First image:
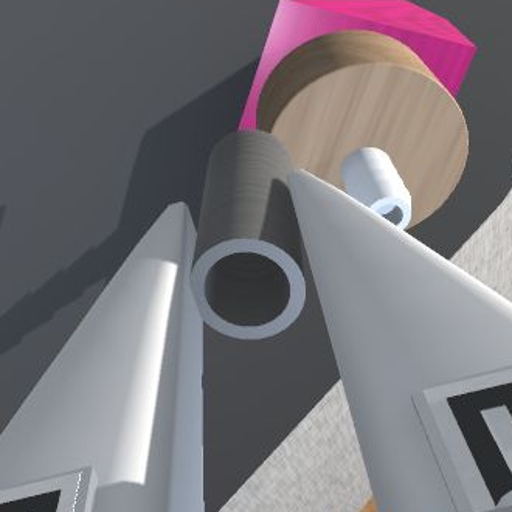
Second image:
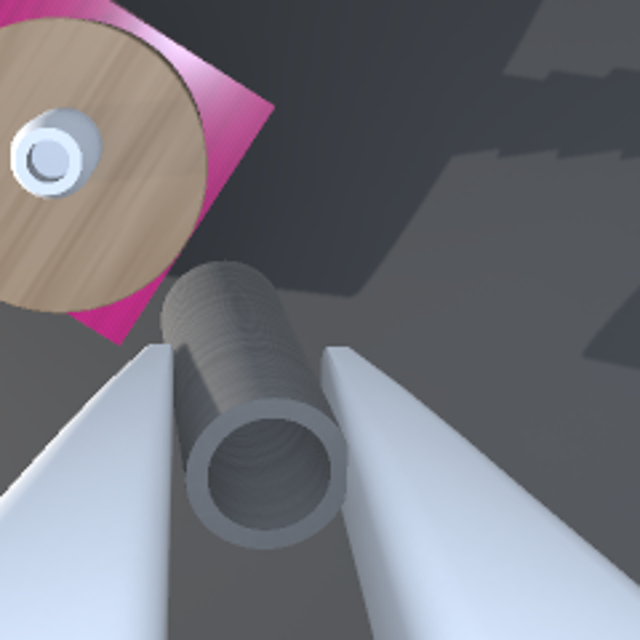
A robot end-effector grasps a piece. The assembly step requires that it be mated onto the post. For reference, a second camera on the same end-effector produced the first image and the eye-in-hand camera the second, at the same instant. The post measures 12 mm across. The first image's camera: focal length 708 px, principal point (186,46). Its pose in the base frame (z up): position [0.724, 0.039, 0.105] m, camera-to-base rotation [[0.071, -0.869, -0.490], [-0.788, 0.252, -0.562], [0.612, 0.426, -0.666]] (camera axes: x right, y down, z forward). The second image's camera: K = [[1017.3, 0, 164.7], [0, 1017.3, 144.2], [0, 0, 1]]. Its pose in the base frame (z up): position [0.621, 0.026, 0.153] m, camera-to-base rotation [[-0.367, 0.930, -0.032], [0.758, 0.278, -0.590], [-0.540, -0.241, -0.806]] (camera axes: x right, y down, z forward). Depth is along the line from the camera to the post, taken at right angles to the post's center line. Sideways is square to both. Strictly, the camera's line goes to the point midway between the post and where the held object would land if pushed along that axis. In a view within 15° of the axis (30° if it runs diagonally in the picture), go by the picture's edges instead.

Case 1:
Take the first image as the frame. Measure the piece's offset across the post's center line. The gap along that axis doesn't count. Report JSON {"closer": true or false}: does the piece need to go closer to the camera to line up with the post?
{"closer": false}
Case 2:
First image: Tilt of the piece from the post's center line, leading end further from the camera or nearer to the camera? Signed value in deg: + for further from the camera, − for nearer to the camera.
7
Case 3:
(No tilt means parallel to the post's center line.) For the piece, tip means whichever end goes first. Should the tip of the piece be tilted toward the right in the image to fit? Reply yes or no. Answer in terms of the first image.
no
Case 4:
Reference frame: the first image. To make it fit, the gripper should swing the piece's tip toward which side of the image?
Left
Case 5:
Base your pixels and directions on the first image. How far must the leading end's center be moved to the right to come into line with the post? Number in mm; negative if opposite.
22.9
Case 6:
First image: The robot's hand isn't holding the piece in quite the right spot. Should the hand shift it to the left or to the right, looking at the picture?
It should shift it to the right.
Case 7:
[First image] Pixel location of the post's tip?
(388,216)
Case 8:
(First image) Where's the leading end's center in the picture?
(250,167)
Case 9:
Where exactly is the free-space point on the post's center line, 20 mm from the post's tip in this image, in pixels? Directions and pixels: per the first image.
(419,281)
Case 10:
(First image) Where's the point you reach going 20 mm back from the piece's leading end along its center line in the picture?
(249,219)
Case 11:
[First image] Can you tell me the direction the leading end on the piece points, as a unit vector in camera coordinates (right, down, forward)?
[0.10, -0.28, 0.96]
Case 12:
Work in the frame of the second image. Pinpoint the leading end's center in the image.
(221,317)
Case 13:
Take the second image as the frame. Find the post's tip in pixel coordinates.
(48,161)
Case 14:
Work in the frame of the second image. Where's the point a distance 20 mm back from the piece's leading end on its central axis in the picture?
(241,384)
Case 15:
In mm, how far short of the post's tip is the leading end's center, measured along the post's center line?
2.0 mm
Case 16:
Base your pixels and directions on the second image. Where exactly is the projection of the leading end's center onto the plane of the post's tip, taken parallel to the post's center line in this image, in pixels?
(221,313)
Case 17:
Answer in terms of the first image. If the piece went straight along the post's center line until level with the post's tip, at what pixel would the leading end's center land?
(249,162)
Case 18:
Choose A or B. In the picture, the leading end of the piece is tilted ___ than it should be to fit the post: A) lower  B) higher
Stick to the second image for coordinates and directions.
B
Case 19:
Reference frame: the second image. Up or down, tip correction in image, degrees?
Down 7°
